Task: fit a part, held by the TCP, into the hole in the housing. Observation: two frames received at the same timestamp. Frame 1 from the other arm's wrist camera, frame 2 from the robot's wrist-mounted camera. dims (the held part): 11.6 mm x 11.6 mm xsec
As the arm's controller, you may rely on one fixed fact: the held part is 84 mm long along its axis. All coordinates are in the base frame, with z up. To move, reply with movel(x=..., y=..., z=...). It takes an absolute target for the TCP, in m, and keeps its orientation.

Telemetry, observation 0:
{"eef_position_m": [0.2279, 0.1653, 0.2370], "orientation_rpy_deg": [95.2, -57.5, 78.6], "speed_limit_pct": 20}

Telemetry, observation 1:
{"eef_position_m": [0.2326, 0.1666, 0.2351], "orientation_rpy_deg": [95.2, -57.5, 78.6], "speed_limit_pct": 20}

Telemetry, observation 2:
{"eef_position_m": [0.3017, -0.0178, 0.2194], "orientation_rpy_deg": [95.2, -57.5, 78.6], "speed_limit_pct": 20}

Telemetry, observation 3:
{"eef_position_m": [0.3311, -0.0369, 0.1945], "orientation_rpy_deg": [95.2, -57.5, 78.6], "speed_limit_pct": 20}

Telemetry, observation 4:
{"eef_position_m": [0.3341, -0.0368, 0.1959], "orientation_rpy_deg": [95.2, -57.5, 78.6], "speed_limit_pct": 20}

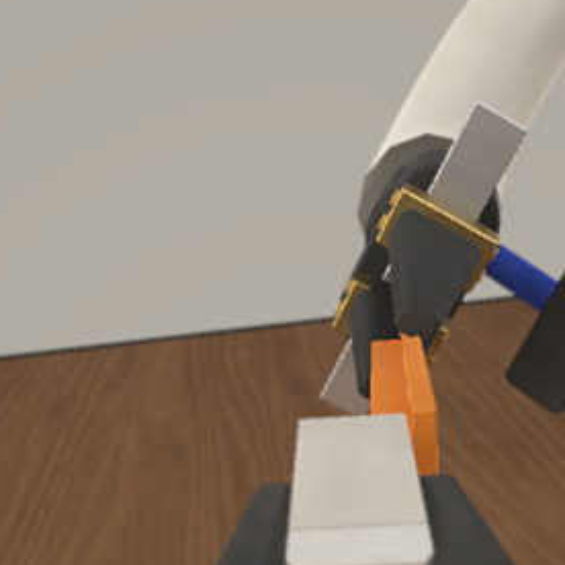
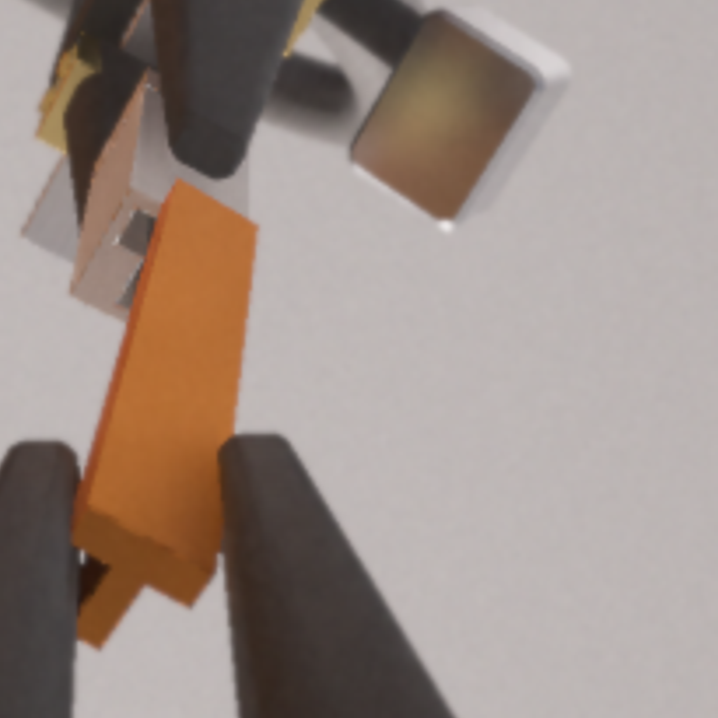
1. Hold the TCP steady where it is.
movel(x=0.3341, y=-0.0368, z=0.1959)
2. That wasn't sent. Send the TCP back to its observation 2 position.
movel(x=0.3017, y=-0.0178, z=0.2194)
